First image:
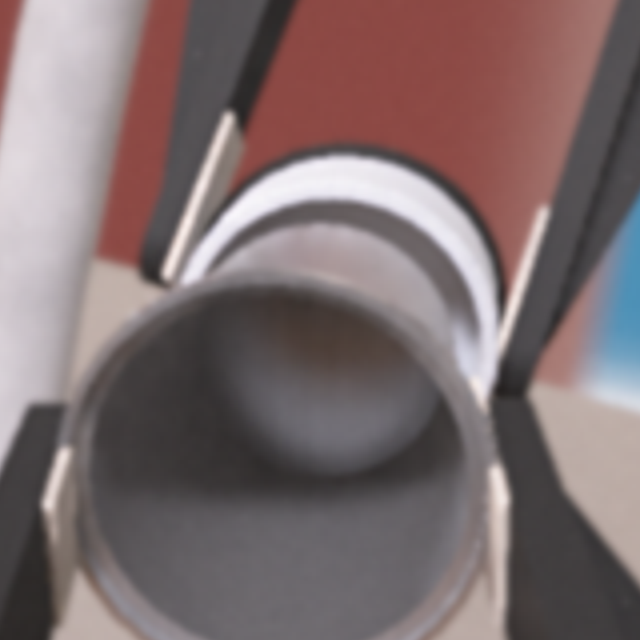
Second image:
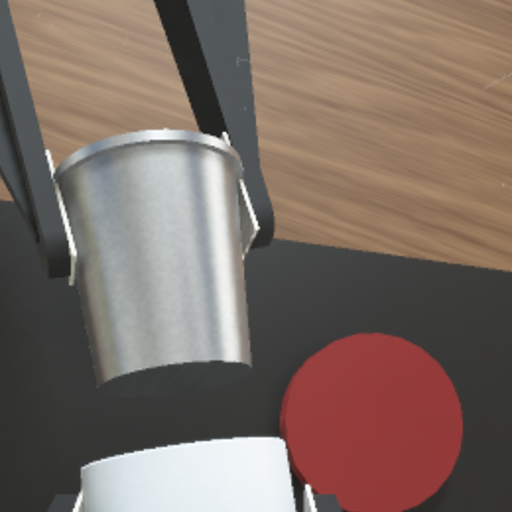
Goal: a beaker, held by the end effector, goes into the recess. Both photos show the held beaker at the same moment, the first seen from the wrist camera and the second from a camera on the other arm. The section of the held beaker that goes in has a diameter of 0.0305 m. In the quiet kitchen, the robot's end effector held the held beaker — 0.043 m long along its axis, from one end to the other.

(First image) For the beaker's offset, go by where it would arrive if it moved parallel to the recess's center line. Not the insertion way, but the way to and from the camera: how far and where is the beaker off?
2.6 mm too close to the camera
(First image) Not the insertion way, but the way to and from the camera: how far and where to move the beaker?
2.6 mm farther from the camera
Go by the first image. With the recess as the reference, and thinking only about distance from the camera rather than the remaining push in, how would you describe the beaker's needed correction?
Further from the camera
